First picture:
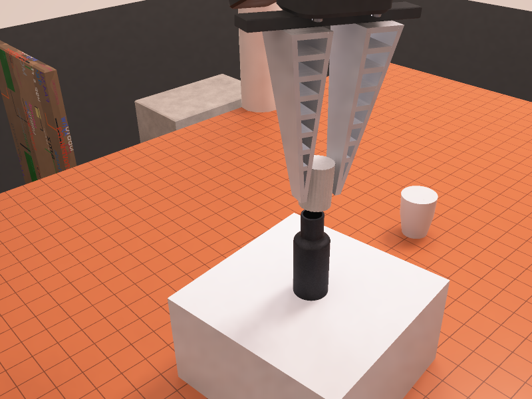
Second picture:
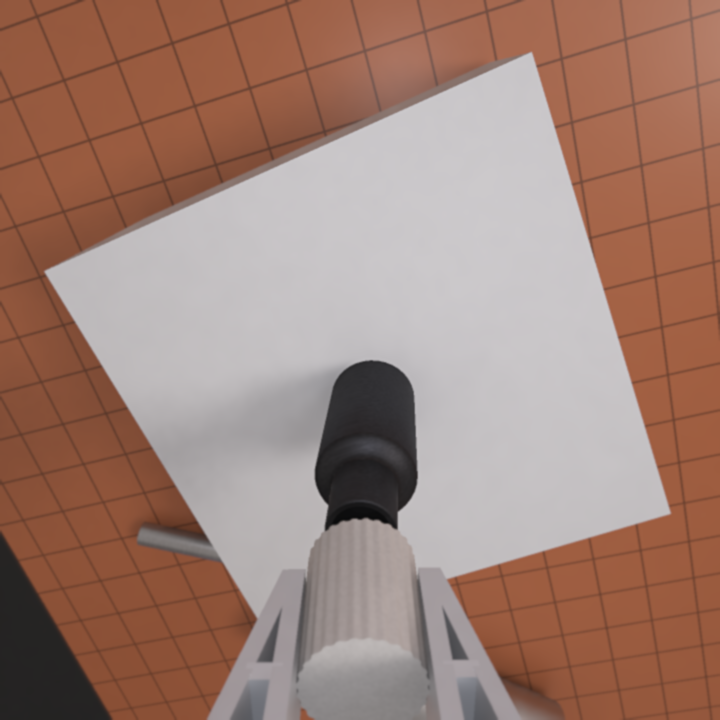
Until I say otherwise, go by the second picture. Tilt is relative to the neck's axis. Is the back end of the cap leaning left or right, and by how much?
Right, 4°
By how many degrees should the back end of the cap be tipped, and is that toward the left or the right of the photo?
4°, toward the left.
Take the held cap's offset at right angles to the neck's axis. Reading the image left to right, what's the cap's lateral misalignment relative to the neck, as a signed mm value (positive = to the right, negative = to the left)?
+1 mm
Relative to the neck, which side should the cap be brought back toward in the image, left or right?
Left
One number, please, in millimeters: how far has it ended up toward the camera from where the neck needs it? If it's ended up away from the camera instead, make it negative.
-1 mm
